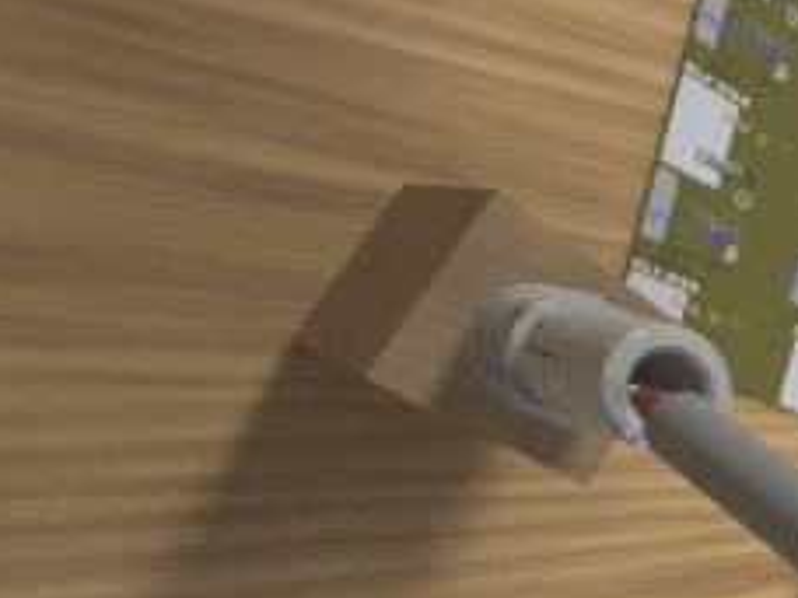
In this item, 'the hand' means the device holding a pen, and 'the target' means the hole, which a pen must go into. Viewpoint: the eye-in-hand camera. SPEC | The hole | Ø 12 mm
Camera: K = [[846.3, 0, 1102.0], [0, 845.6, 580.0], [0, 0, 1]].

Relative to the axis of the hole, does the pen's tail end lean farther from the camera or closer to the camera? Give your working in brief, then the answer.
Leading end at [628, 387]
30 mm back along its center line: [750, 480]
If it were straight, that would be at [738, 425]
The difference has a component of 32.6 px farther from the camera
At about 7.6 px/mm, that's 32.6 / 7.6 = 4.3 mm
Its tail end leans asin(4.3 / 30) = 8° that way, so its leading end points closer to the camera
Answer: farther
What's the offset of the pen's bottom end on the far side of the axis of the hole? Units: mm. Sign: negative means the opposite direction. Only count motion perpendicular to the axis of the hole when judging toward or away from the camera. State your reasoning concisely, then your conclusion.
Leading end at [628, 387], hole at [670, 391]
Gap along the axis ≈ 7.3 mm
Pushed straight in, it lands at [606, 379]
Its miss has a component of 64.2 px closer to the camera
Scale that way ≈ 7.01 px/mm
Offset = 64.2 / 7.01 = 9.2 mm
Answer: -9.2
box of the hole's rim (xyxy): [630, 352, 707, 429]
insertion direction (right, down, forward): [-0.77, -0.29, 0.57]
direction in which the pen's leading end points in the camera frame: [-0.75, -0.49, 0.43]
